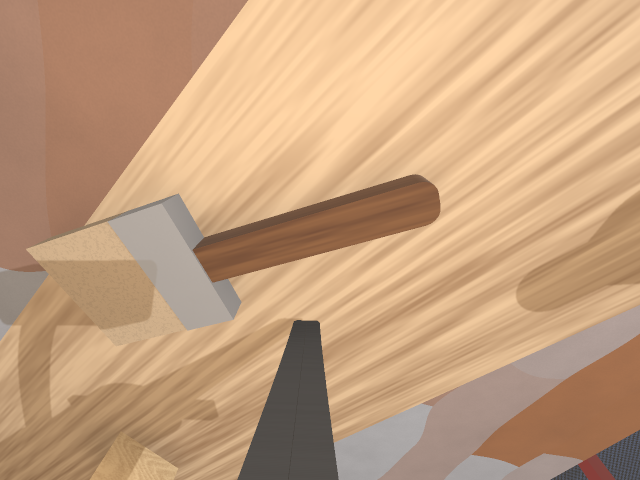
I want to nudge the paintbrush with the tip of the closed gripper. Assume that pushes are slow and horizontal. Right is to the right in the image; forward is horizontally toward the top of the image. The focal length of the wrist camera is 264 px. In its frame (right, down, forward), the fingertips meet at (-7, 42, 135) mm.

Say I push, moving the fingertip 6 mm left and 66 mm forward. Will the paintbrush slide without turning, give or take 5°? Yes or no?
No

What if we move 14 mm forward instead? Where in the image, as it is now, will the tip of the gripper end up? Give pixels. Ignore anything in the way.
(306, 301)

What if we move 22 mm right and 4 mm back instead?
(349, 330)
